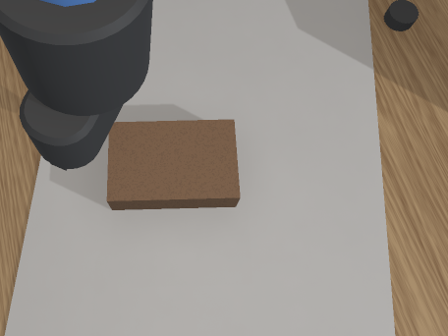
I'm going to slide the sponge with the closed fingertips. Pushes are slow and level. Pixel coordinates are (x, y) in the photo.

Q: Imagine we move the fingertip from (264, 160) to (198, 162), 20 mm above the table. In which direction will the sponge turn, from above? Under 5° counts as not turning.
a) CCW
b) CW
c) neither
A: c
